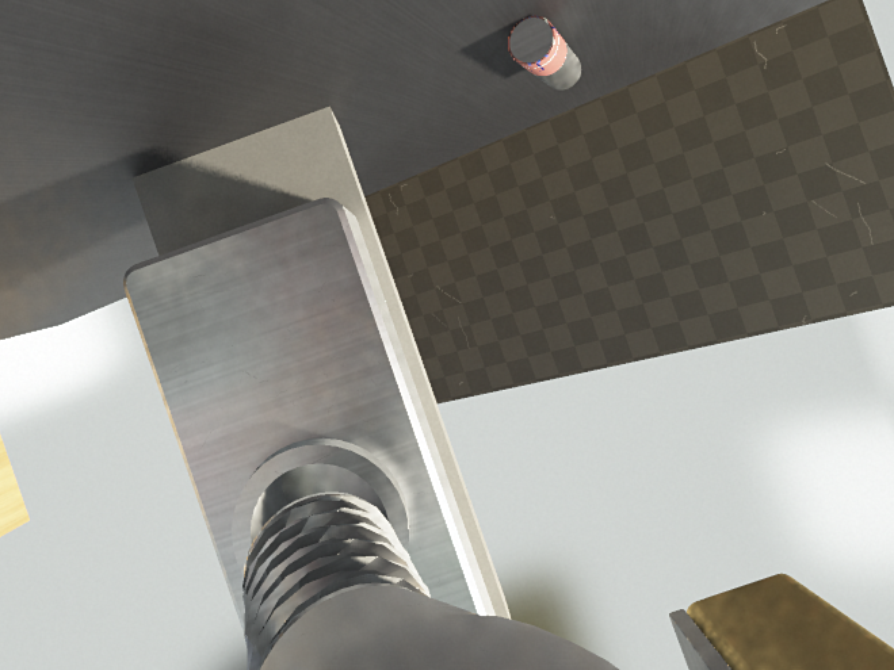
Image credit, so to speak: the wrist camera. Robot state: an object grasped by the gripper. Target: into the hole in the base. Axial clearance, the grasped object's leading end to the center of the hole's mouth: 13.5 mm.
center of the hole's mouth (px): (319, 533)
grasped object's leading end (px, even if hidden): (320, 563)
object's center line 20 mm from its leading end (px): (348, 653)
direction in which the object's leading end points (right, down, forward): [-0.30, -0.07, 0.95]
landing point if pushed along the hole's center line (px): (331, 524)
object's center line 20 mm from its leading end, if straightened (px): (296, 648)
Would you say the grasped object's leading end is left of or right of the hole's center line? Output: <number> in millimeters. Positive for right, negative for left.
+1.7
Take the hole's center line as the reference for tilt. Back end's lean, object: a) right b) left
a
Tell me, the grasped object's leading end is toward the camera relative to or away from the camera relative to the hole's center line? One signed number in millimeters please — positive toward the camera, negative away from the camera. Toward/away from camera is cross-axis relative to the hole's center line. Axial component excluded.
+2.3
